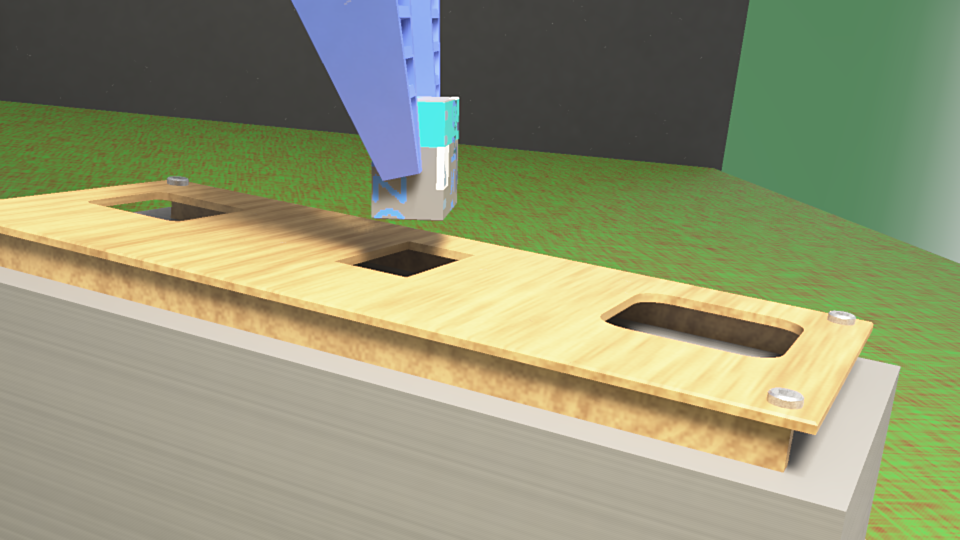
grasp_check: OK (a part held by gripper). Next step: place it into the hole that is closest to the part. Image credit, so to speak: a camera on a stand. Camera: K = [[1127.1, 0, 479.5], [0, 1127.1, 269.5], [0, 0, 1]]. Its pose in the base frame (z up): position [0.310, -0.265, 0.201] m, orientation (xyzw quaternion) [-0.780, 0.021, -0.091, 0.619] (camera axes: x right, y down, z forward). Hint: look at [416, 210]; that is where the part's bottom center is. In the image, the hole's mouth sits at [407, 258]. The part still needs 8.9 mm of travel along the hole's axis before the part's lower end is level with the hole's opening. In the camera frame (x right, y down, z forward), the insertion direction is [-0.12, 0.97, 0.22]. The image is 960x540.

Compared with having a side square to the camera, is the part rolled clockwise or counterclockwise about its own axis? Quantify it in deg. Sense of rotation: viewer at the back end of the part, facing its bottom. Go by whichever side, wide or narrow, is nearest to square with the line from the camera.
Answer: 7° clockwise
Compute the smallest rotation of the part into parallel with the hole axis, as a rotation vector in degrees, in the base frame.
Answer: [3, 5, 0]
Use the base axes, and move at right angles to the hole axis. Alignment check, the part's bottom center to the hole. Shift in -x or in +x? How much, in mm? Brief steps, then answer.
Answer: Move right ≈ -0.7 mm, along [0.99, -0.11, 0.00]
Move away from the camera ≈ -4.8 mm, along [0.11, 0.99, 0.00]
x: -0.7 × 0.99 + -4.8 × 0.11 = -1.2 mm
So: 1.2 mm -x
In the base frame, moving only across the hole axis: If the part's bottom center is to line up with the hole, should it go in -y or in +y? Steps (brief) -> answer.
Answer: Move right ≈ -0.7 mm, along [0.99, -0.11, 0.00]
Move away from the camera ≈ -4.8 mm, along [0.11, 0.99, 0.00]
y: -0.7 × -0.11 + -4.8 × 0.99 = -4.7 mm
So: -y
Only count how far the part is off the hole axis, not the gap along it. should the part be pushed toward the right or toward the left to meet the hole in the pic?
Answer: toward the left
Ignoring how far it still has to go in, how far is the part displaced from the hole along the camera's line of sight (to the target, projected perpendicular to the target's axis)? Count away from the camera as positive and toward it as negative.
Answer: +4.8 mm
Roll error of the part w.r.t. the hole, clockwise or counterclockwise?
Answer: counterclockwise
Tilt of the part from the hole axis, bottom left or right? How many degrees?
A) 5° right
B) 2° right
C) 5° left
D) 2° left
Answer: A
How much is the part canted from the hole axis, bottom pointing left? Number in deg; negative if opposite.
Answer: -5
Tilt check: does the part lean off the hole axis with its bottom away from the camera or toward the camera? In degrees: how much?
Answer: 3° toward
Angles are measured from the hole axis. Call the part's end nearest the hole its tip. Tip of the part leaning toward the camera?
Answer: Yes
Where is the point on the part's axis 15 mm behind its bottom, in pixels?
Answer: [417, 136]
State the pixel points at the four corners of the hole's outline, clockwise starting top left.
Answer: [333, 261], [409, 241], [475, 255], [406, 277]
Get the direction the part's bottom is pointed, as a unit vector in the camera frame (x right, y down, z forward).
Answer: [-0.03, 0.98, 0.18]
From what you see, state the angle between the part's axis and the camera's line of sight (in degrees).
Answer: 83
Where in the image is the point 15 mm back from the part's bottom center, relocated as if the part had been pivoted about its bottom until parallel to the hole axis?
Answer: [424, 137]
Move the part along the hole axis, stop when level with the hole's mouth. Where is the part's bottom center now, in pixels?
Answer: [412, 253]
